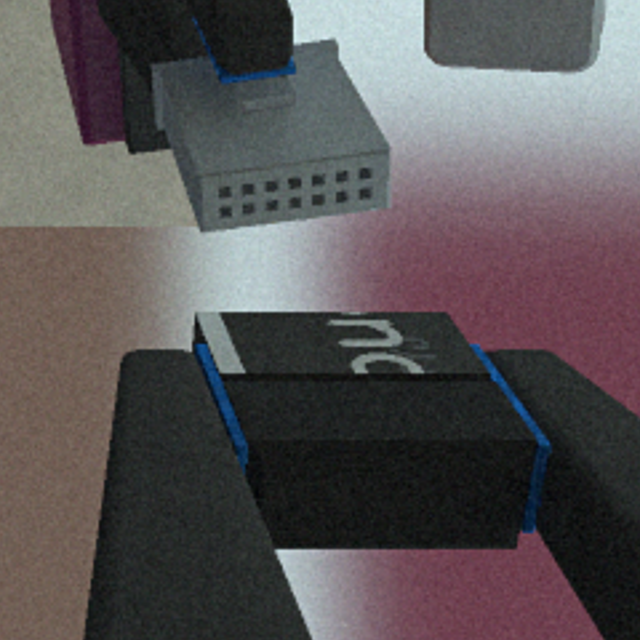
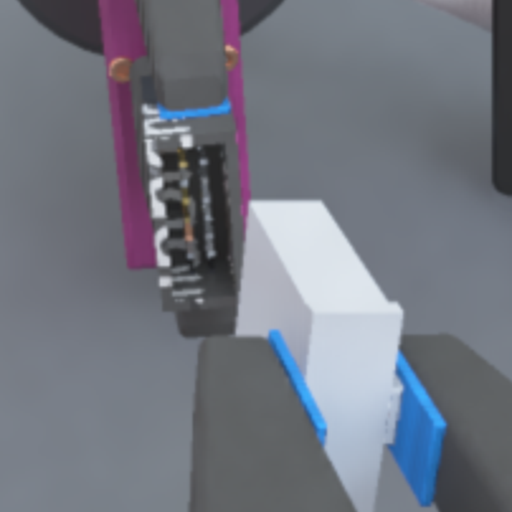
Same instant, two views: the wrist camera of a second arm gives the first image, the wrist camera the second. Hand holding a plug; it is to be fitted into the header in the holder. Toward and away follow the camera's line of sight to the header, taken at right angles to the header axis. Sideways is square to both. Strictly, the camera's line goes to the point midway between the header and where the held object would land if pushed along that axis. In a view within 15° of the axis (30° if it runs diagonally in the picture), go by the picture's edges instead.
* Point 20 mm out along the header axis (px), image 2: (209, 299)

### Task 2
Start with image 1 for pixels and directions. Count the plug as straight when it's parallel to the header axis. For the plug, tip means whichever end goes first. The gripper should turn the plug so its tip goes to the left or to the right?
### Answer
So the tip goes to the right.

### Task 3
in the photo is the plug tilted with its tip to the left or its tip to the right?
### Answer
left
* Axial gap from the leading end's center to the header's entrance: 25.5 mm
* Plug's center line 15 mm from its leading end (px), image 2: (310, 356)
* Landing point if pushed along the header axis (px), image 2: (252, 191)
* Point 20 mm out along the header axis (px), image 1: (266, 271)

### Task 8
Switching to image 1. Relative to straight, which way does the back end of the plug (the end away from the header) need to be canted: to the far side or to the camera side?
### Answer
Far side

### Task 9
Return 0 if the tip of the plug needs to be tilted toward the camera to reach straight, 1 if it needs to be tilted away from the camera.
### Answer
0

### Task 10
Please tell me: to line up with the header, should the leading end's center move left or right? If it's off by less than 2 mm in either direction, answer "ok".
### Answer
Left
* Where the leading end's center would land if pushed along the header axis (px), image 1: (361, 299)
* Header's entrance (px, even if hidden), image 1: (314, 362)
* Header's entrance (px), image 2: (198, 224)

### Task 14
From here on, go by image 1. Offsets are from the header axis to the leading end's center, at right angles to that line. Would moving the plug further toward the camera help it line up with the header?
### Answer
No

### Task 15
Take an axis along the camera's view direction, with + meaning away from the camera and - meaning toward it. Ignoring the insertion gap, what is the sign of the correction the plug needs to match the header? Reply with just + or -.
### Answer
+
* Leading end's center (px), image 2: (274, 288)

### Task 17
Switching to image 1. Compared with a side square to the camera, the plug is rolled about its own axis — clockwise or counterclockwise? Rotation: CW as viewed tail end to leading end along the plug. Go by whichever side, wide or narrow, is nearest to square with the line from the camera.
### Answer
Counterclockwise
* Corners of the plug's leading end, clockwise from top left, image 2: (248, 200), (320, 200), (299, 371), (231, 371)

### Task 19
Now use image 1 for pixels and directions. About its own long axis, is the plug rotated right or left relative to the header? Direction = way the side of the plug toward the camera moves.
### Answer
Left

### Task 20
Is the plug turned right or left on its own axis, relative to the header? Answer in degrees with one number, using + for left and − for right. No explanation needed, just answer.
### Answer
9
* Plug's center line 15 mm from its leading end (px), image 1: (264, 126)
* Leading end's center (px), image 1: (295, 193)
